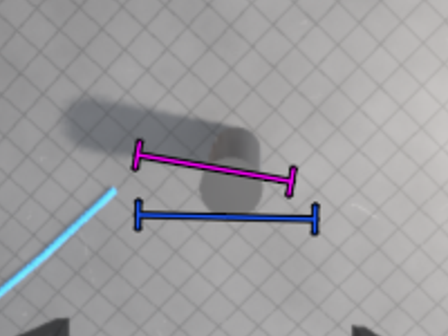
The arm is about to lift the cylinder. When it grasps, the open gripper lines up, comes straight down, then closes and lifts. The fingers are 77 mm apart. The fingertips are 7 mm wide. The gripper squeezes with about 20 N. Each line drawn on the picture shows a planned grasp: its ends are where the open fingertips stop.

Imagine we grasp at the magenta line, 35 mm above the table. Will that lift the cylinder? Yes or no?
Yes
